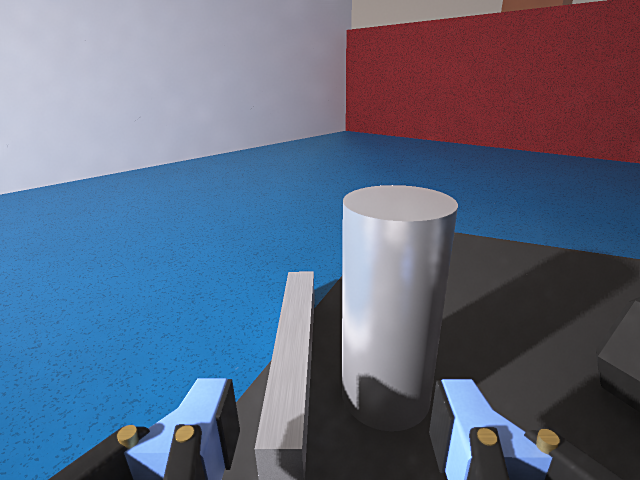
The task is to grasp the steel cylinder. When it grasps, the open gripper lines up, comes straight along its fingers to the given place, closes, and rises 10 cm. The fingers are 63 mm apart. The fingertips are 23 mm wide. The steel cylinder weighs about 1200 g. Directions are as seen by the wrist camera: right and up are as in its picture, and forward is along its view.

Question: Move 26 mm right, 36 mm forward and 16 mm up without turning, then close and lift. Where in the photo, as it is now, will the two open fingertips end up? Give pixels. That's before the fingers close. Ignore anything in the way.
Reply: (318, 329) and (469, 329)

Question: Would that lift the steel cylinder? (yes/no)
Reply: no

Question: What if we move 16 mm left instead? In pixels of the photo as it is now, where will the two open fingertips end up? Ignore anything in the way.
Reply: (189, 405) and (383, 406)

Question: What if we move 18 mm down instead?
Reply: (236, 459) and (432, 462)

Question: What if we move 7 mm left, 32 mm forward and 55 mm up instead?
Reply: (235, 236) and (390, 235)
